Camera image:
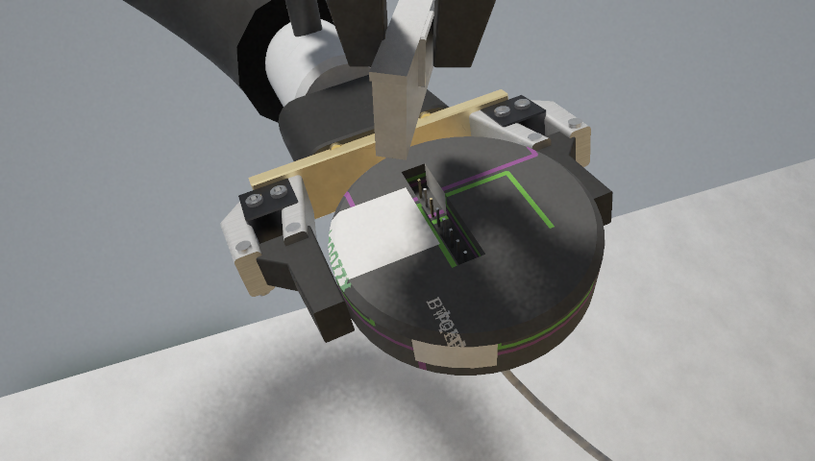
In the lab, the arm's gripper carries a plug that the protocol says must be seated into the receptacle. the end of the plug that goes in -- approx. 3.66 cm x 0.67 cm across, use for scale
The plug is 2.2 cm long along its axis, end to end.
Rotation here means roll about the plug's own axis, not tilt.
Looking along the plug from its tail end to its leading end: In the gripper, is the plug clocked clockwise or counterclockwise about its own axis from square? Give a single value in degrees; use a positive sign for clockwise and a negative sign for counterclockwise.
+11
